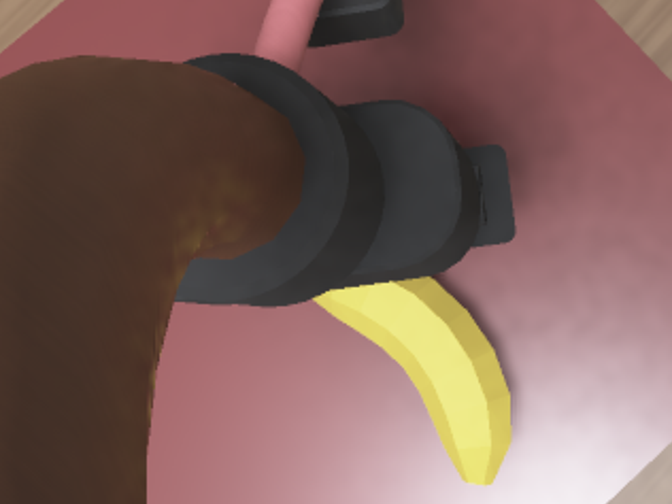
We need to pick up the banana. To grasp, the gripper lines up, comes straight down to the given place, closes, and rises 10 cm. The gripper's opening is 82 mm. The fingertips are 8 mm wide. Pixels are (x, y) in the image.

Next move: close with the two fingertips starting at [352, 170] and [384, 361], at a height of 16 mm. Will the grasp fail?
Yes
